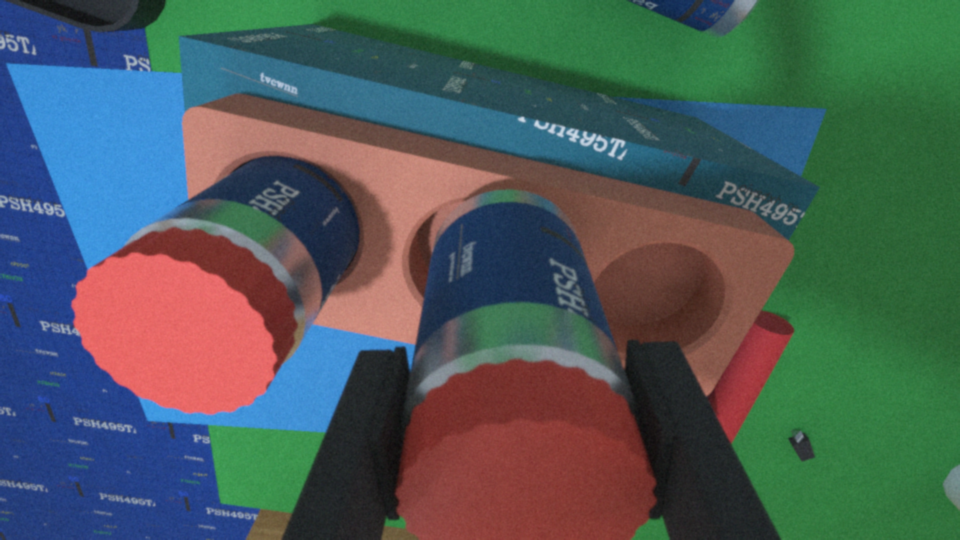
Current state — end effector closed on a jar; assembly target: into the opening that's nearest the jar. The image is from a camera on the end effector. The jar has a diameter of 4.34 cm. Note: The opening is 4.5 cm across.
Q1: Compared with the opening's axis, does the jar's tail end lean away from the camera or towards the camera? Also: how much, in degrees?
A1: 3° away
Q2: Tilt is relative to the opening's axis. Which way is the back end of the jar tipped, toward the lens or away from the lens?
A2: Away from the lens
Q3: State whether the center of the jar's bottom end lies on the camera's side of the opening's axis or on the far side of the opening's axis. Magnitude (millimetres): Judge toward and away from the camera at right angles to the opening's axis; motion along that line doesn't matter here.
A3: 9.1 mm to the camera's side
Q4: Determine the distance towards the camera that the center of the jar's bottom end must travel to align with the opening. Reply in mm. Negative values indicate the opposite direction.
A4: -9.1
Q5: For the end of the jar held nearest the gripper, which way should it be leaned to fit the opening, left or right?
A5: left
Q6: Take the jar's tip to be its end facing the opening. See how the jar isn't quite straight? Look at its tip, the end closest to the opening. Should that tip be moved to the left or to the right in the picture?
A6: Right
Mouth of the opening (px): (476, 268)
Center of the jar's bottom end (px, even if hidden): (505, 254)
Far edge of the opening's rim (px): (475, 325)
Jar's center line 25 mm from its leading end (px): (509, 304)
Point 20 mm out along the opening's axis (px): (473, 301)
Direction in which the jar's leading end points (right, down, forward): [0.01, -0.53, 0.85]
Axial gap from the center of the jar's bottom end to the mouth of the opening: 7.3 mm
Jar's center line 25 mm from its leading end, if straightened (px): (506, 299)
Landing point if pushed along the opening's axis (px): (505, 243)
